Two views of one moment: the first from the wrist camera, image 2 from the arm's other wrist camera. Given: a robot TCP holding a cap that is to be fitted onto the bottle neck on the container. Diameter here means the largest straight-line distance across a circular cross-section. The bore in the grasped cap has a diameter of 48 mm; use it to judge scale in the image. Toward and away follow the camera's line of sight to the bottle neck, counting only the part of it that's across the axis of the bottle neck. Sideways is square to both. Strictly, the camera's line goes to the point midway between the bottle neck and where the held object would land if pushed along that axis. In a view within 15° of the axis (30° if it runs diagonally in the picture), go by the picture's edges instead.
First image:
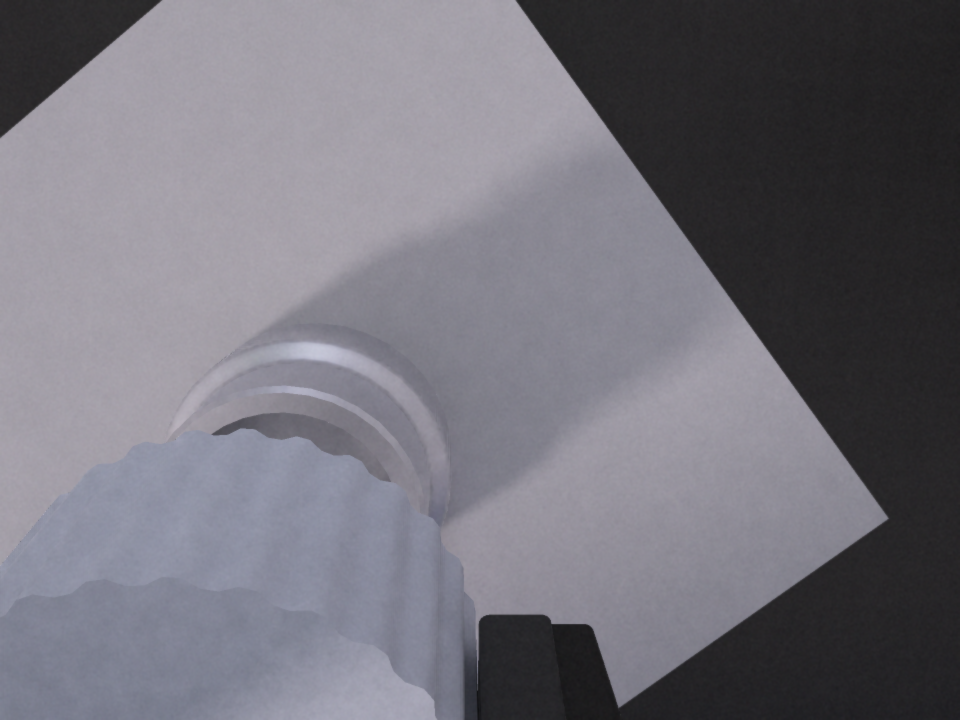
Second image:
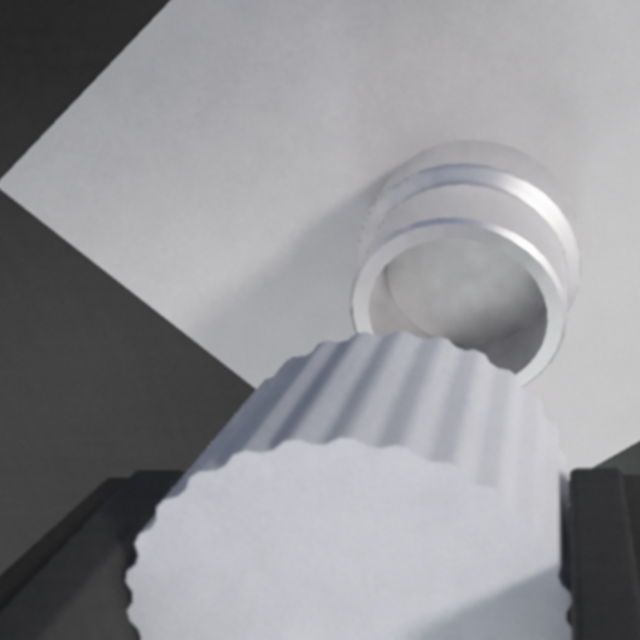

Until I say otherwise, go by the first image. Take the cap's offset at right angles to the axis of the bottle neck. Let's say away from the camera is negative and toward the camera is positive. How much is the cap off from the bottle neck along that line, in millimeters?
+4.7 mm

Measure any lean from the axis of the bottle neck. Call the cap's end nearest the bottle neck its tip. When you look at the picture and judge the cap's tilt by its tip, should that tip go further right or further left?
The tip should go further right.

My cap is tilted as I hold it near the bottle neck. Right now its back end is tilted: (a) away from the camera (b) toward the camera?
a

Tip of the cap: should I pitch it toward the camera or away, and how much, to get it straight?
Away, 8°

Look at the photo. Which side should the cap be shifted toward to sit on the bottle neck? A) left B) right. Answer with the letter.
A
